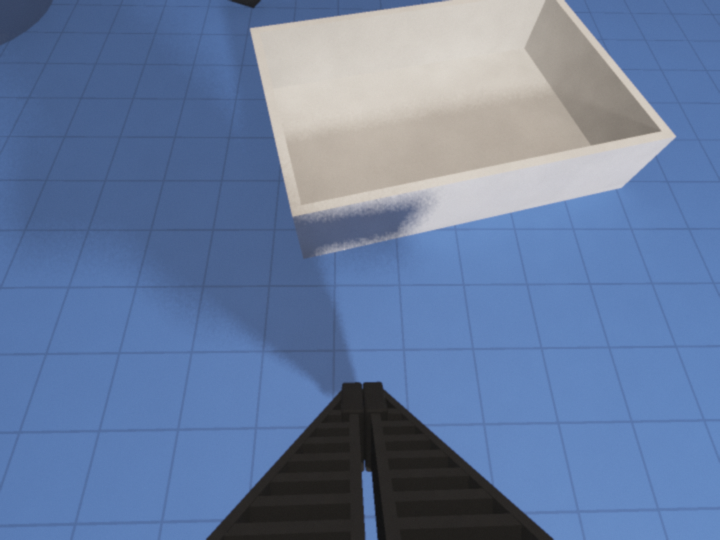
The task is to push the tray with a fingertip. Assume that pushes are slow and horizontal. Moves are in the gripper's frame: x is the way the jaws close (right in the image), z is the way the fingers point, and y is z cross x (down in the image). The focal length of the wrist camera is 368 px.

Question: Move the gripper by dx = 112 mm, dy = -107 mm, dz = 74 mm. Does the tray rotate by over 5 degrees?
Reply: Yes.
